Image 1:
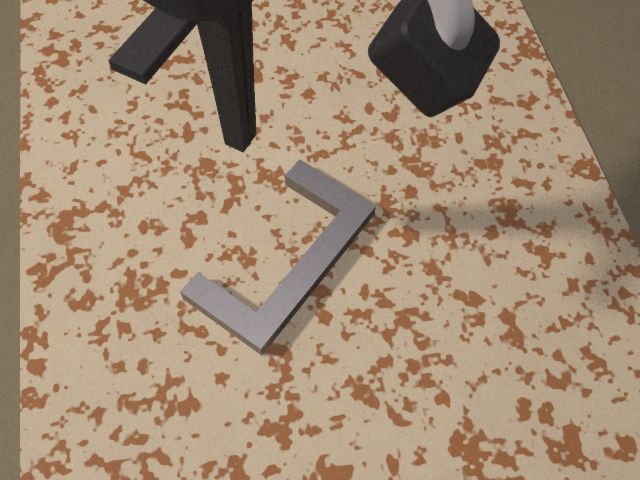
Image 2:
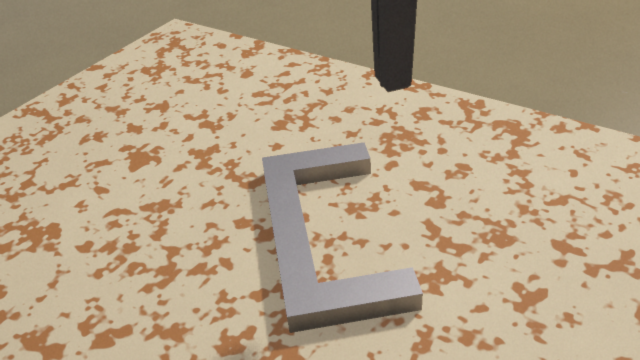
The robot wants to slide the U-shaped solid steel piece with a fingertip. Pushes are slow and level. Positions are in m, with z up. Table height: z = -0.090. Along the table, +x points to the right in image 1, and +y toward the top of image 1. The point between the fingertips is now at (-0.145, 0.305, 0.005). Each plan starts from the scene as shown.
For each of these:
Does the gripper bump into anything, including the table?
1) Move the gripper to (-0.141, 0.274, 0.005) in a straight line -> No
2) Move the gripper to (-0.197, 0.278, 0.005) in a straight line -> No
